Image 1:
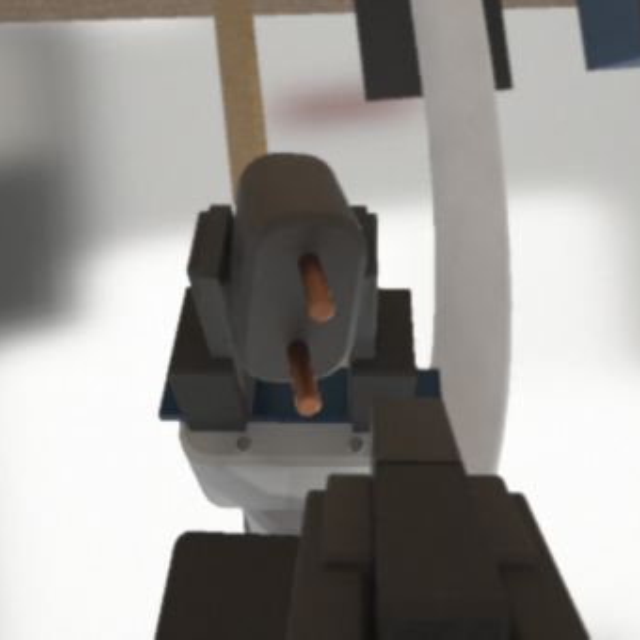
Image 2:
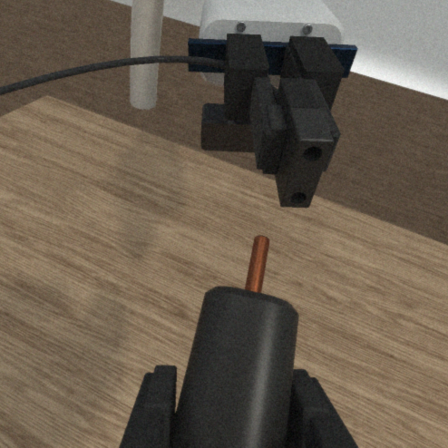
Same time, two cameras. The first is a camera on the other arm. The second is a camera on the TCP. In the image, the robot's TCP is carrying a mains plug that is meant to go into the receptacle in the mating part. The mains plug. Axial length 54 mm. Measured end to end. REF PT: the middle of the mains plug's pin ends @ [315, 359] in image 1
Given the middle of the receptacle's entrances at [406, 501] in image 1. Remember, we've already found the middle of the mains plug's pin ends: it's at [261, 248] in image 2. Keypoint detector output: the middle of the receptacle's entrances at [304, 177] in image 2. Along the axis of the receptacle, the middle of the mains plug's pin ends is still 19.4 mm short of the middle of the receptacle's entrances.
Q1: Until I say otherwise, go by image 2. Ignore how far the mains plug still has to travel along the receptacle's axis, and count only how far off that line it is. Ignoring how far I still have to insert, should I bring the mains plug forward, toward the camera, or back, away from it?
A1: I should bring it forward.

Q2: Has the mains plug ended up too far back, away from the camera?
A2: Yes

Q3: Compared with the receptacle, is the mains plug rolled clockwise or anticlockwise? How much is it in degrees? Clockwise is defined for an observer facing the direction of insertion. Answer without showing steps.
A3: anticlockwise, 6°

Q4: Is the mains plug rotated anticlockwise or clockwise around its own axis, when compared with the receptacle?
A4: anticlockwise

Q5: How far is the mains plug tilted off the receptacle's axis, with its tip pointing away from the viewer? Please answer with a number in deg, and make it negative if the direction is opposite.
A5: -13

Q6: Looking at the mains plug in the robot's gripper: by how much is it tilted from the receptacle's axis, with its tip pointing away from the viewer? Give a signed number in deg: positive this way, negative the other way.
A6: -13

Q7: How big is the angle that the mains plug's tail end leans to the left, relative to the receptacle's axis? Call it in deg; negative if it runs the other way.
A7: +17

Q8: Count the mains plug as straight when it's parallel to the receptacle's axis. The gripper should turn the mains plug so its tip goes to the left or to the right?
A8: So the tip goes to the left.

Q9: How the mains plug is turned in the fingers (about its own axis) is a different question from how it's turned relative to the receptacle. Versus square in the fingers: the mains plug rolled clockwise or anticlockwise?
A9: anticlockwise

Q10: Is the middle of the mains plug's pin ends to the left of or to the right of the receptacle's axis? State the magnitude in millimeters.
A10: left, 17.4 mm

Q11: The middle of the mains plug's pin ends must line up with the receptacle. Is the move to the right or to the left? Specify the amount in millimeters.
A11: right, 17.4 mm
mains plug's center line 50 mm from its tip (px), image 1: [284, 229]
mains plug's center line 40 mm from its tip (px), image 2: [234, 398]
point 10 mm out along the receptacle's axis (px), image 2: [311, 199]
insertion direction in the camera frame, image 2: [0.02, -0.71, 0.70]
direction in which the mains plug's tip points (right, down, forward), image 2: [0.24, -0.86, 0.45]
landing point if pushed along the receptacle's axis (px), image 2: [255, 203]
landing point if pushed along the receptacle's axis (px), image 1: [307, 409]

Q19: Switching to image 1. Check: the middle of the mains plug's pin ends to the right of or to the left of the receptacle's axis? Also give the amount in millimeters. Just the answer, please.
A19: left, 14.0 mm

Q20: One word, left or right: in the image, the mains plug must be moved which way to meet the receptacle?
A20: right

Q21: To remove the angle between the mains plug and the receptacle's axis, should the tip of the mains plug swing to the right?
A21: no

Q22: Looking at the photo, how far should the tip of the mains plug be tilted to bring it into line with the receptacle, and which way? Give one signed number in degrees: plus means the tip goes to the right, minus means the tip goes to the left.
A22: -12°
